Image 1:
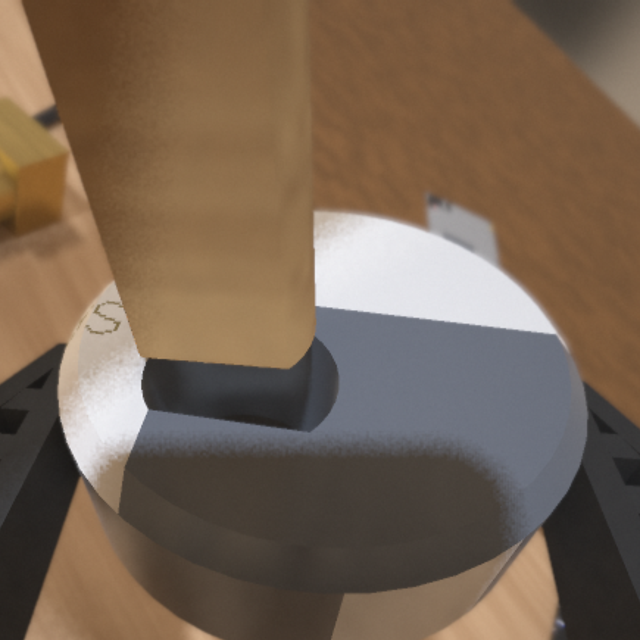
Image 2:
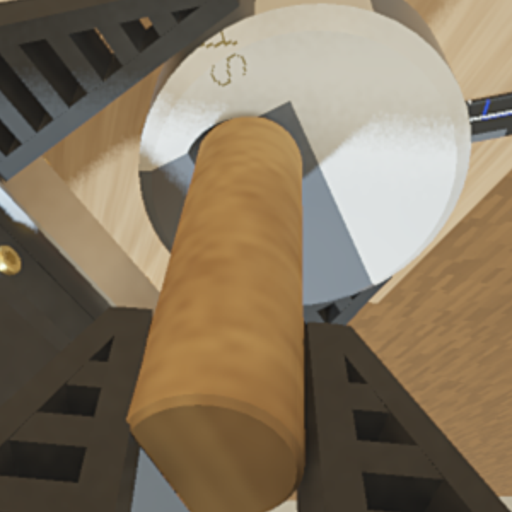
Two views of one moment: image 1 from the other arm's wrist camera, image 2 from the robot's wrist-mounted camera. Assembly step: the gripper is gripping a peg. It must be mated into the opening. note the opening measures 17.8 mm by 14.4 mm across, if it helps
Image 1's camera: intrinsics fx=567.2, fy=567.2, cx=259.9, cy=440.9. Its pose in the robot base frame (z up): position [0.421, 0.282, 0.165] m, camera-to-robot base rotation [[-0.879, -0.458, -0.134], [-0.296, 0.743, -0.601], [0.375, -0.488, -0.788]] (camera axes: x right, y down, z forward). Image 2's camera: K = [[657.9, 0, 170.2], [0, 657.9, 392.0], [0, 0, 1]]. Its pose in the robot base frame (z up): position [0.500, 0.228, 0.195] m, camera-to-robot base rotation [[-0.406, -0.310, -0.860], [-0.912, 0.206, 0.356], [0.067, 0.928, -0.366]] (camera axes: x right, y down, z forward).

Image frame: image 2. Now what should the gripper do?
Tilt the peg's back end 3° right and 5° away from the camera, pivoting on its tip. Move the peg 1.1 mm left and 2.4 mm away from the camera. Then slide it straight in.
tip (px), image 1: (226, 333)
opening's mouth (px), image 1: (240, 375)
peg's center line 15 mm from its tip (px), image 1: (197, 162)
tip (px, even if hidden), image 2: (247, 169)
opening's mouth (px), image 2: (240, 174)
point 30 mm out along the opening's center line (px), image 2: (234, 300)
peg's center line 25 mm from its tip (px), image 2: (235, 257)
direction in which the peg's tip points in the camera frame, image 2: [0.14, -0.67, 0.73]
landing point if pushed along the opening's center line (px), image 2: (248, 159)
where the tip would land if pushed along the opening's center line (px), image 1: (228, 357)
